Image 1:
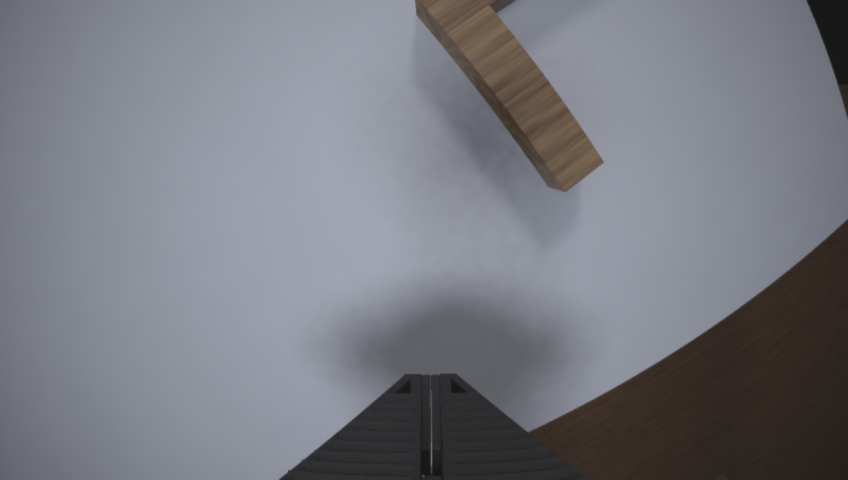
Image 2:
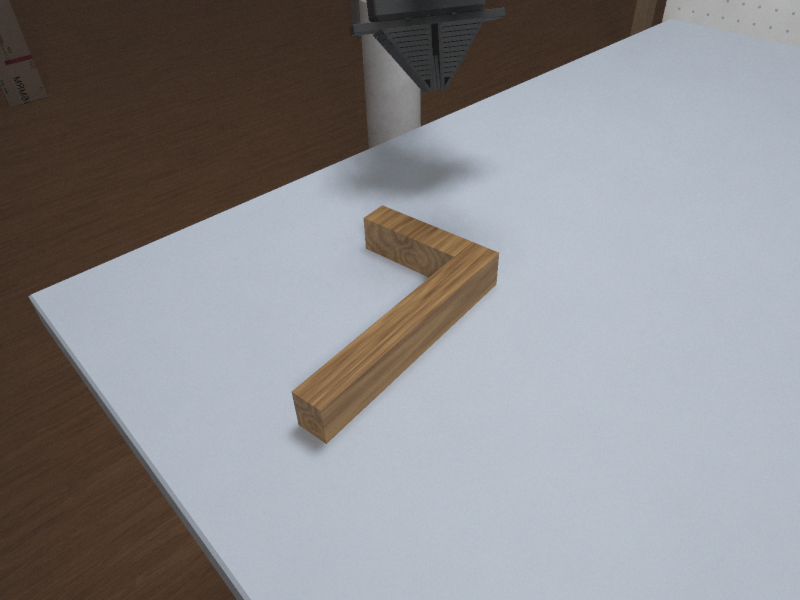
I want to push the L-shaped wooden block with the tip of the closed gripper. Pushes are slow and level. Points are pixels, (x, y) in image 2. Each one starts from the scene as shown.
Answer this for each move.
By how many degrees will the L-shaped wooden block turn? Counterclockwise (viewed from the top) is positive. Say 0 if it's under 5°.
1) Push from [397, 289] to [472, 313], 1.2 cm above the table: -21
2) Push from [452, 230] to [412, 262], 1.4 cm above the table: 11
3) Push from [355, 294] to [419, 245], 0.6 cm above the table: -20
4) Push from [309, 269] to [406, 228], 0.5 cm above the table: -21
